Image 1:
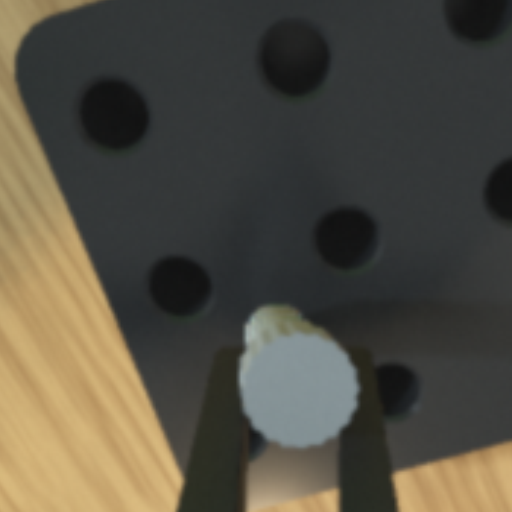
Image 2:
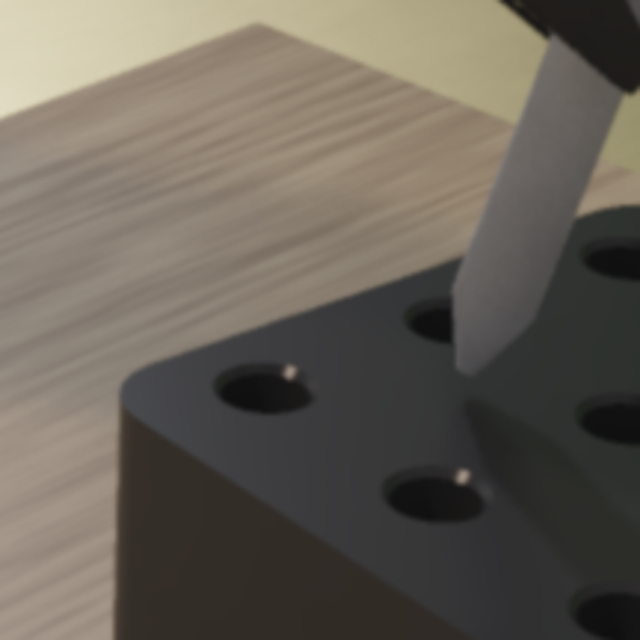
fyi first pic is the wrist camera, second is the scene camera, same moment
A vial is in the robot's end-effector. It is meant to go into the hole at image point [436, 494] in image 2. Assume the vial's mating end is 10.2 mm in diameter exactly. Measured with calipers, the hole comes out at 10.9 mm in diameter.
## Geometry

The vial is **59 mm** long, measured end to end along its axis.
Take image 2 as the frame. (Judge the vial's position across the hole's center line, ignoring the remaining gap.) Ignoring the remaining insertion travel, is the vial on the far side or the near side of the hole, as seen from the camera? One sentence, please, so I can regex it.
It is on the far side.
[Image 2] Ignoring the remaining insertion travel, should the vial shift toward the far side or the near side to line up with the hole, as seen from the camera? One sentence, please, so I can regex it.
It should shift toward the near side.
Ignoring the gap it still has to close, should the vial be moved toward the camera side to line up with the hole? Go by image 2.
Yes
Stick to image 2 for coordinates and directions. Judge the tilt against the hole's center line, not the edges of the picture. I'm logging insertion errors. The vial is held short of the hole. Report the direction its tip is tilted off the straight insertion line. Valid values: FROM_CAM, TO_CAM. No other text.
TO_CAM
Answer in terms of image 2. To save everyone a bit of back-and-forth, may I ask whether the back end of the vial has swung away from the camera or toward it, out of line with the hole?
Away
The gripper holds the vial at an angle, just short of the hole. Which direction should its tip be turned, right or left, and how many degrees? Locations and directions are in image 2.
Right, 16 degrees
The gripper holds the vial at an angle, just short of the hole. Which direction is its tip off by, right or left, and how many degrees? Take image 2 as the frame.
Left, 16 degrees
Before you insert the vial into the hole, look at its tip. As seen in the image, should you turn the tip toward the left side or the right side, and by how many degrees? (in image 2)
The right side, 16 degrees
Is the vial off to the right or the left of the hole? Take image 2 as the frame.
It's off to the right.
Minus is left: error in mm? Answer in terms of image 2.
2.3 mm
